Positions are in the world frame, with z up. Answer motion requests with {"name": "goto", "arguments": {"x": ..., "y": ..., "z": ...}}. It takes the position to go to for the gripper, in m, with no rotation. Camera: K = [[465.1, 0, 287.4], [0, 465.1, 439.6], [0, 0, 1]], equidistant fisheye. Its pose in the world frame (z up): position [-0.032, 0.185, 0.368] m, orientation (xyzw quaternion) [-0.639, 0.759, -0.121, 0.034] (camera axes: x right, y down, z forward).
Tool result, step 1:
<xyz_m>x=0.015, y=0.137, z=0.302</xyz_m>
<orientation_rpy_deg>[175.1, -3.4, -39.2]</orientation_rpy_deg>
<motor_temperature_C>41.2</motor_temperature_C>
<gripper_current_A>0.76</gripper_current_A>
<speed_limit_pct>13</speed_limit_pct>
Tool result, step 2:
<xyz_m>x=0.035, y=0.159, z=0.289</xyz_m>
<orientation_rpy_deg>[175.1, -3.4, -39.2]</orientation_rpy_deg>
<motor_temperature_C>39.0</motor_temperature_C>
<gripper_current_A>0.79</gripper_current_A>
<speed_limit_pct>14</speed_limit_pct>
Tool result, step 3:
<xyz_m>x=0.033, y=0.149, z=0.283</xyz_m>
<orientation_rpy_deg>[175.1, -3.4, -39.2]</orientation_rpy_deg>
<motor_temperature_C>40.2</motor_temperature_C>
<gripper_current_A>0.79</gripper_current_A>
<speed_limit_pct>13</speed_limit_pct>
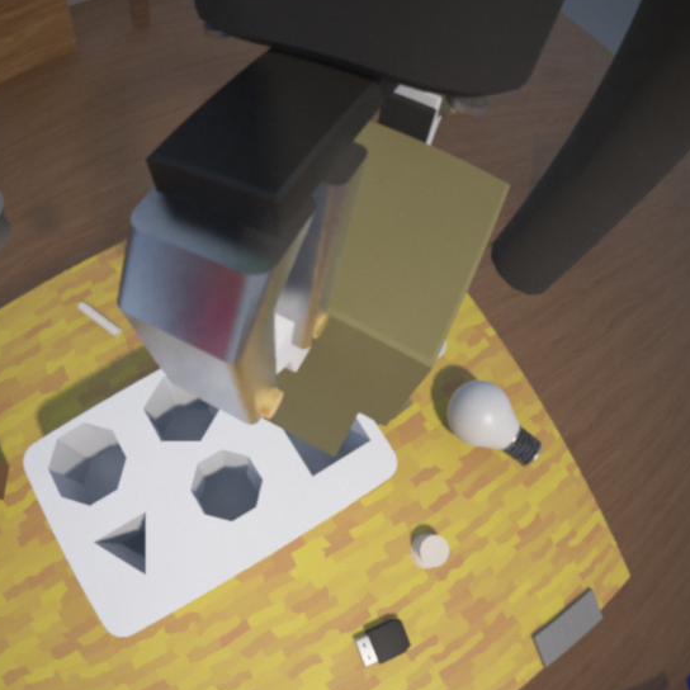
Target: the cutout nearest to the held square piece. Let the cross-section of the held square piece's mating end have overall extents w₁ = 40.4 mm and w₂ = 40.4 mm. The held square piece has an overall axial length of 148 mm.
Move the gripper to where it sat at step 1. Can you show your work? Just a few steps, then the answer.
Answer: Now at x=0.033, y=0.149, z=0.283
Move by x=-0.018, y=-0.012, z=0.019
x: 0.033 - 0.018 = 0.015
y: 0.149 - 0.012 = 0.137
z: 0.283 + 0.019 = 0.302
Answer: {"name": "goto", "arguments": {"x": 0.015, "y": 0.137, "z": 0.302}}
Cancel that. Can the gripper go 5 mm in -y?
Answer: {"name": "goto", "arguments": {"x": 0.033, "y": 0.144, "z": 0.283}}
